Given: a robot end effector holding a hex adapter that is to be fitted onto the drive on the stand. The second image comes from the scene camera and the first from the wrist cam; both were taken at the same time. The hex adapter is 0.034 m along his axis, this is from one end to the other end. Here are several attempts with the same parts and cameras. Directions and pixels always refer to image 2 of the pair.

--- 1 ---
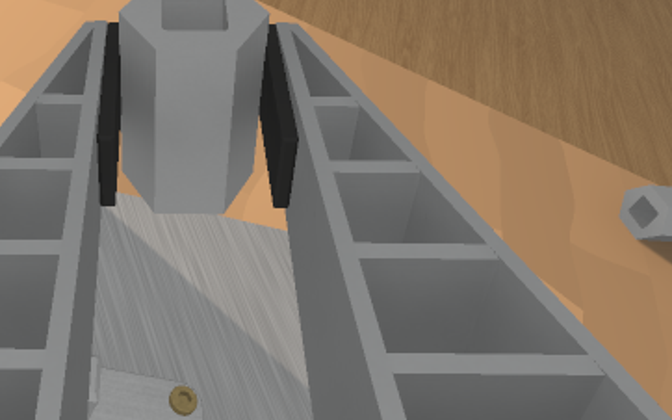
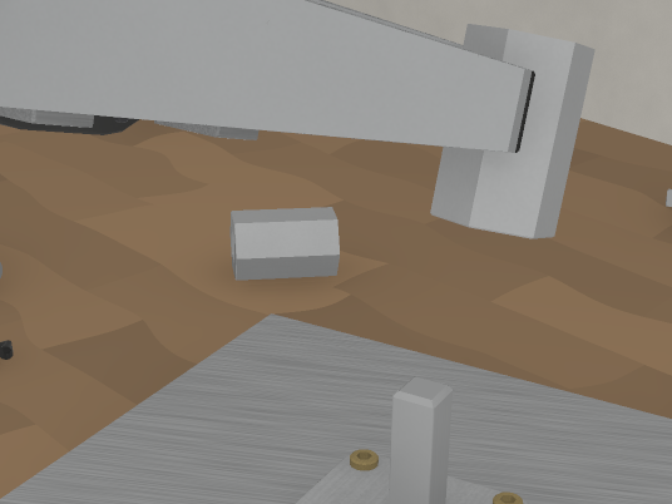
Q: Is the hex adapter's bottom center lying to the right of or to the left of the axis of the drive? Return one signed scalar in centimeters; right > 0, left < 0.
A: 1.12
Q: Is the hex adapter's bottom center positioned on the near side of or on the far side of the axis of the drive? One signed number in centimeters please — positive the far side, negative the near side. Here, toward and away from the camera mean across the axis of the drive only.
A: -1.35
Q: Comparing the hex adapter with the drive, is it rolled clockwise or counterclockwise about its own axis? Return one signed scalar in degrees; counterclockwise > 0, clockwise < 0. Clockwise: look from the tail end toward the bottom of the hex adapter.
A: 0.0
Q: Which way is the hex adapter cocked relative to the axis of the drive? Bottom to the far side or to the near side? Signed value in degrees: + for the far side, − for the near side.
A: -15.6
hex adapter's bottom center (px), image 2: [492, 226]
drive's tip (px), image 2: [423, 388]
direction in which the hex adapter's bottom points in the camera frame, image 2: [-0.19, 0.96, 0.22]

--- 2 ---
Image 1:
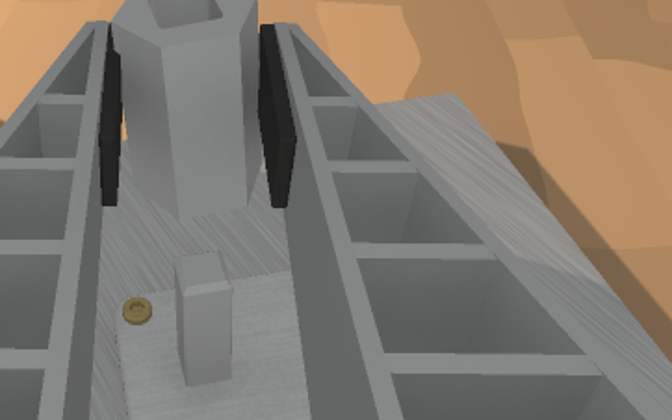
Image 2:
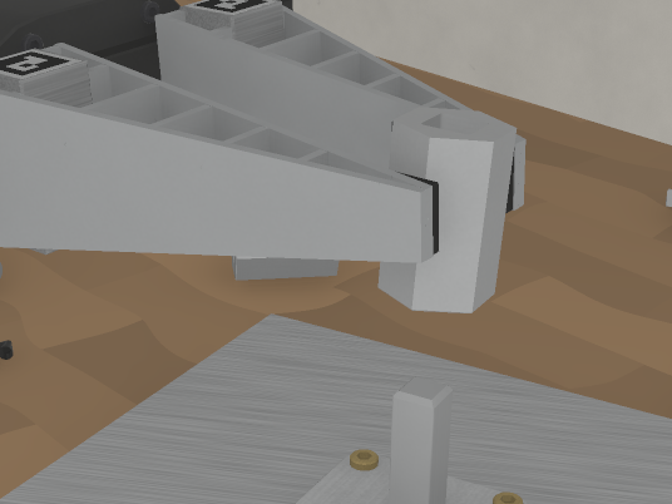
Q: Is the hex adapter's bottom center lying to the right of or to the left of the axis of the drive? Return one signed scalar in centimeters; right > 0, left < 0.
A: 0.16
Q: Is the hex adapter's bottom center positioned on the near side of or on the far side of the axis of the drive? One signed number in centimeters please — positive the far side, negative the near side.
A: -0.08
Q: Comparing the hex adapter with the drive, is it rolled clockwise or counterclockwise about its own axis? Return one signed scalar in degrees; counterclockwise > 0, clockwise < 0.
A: 1.6
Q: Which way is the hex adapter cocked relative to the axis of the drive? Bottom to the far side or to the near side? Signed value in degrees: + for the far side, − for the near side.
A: -1.5
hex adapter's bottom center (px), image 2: [436, 291]
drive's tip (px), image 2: [423, 388]
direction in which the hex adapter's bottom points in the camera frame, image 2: [-0.09, 0.89, 0.44]

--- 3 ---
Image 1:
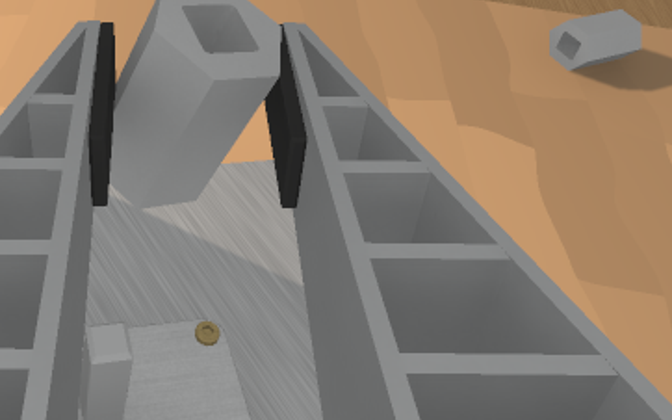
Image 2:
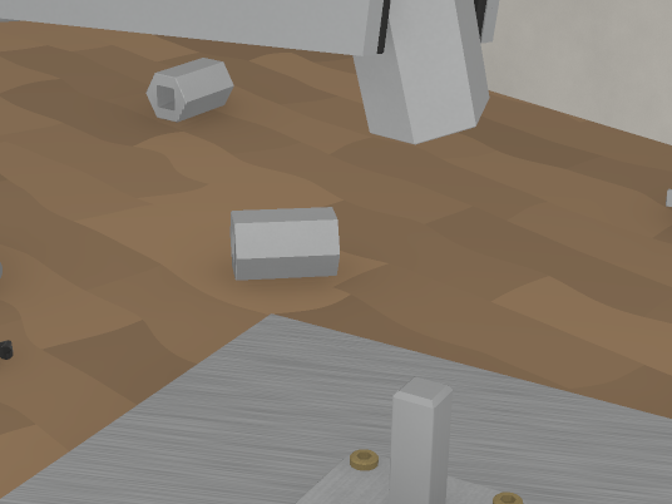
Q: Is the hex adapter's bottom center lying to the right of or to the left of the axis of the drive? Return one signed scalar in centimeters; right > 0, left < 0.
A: -0.13
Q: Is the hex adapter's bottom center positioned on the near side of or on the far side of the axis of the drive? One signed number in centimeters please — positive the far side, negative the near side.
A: -0.20
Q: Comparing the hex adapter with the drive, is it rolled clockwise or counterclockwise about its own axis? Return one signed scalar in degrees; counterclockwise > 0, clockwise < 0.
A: 11.5
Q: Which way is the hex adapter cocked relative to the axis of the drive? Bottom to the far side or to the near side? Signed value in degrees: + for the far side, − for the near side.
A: 7.5
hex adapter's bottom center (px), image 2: [430, 116]
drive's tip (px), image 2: [423, 388]
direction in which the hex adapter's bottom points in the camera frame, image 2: [0.19, 0.81, 0.56]

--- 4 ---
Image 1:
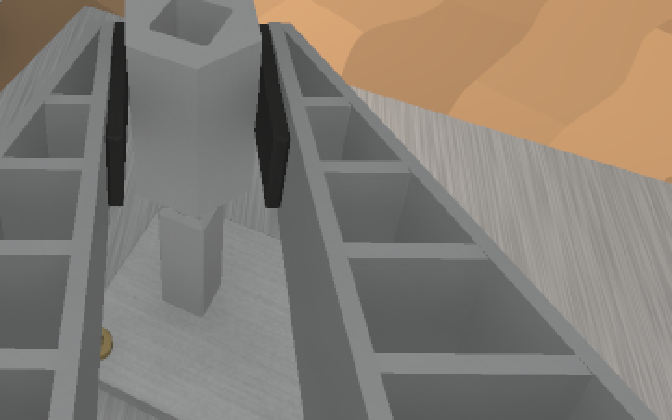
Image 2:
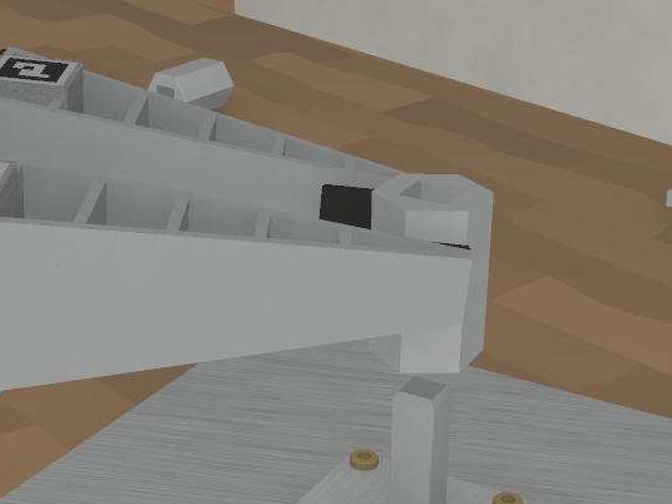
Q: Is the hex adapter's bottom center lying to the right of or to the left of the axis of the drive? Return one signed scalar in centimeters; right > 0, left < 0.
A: 0.02
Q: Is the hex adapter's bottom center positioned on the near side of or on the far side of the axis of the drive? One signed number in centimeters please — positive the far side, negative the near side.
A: -0.01
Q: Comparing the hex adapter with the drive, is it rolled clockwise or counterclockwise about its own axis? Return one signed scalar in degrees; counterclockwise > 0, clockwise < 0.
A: 0.0
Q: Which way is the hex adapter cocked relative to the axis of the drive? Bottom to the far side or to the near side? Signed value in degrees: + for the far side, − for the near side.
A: 0.1
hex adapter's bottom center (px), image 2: [425, 351]
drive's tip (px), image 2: [423, 388]
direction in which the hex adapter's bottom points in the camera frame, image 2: [-0.03, 0.88, 0.47]

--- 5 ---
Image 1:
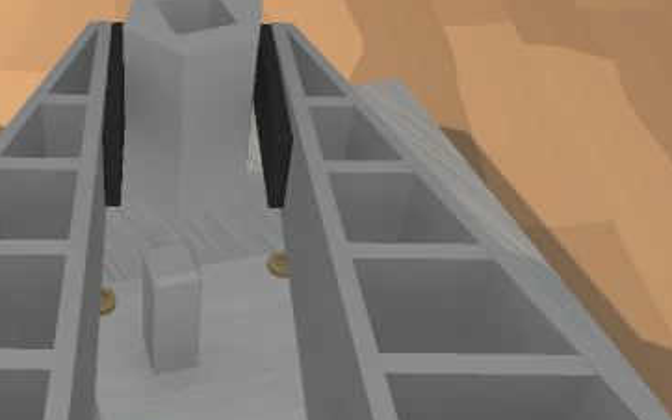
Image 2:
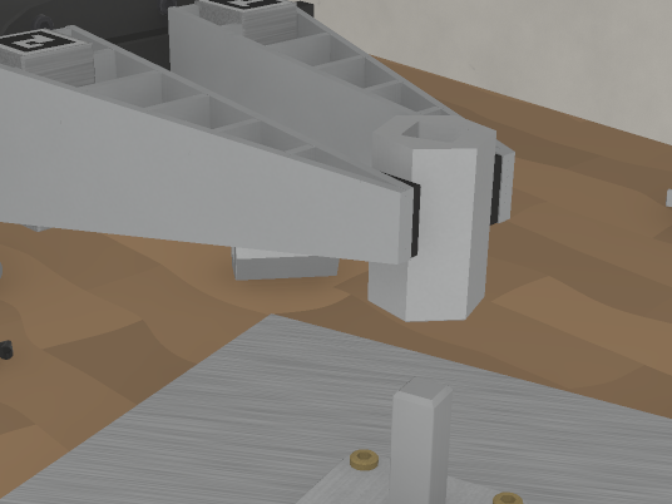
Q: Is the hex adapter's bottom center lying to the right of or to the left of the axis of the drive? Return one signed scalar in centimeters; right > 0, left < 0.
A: -0.03
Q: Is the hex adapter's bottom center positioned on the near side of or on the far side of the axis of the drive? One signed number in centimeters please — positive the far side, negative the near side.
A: -0.28
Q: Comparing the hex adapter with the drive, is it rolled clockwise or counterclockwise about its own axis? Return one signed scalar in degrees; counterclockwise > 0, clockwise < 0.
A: 6.0
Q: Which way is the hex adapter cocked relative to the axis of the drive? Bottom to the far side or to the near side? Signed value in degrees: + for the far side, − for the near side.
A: 0.0
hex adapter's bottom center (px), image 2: [426, 299]
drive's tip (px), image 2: [423, 388]
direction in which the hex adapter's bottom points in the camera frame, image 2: [-0.04, 0.88, 0.47]

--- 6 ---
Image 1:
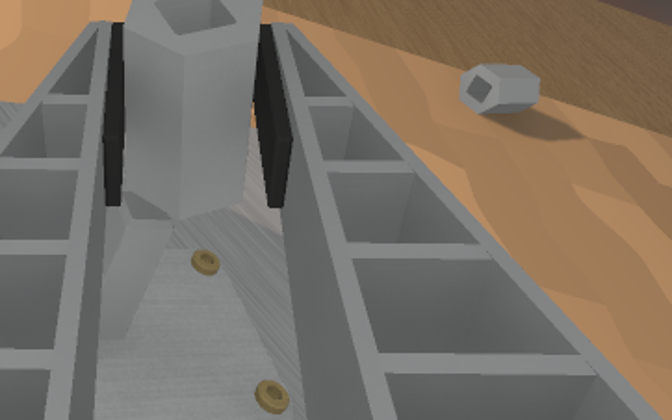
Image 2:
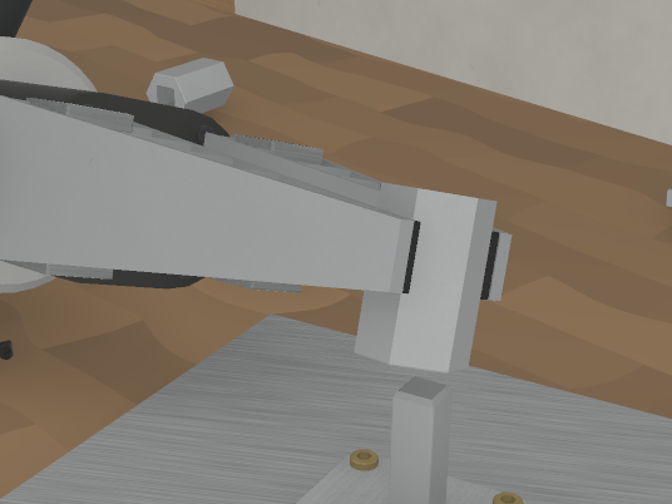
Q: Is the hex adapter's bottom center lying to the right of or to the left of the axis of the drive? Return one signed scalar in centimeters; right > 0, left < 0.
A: -0.26
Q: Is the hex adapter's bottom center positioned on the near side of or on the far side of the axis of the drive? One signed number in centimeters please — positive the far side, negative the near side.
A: -0.46
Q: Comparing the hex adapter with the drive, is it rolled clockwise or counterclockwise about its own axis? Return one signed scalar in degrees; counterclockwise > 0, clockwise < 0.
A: 2.7
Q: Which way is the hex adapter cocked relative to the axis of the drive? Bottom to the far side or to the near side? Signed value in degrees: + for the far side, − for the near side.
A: -19.8
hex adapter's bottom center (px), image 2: [411, 361]
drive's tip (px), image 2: [423, 388]
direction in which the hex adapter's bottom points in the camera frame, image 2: [-0.16, 0.98, 0.14]
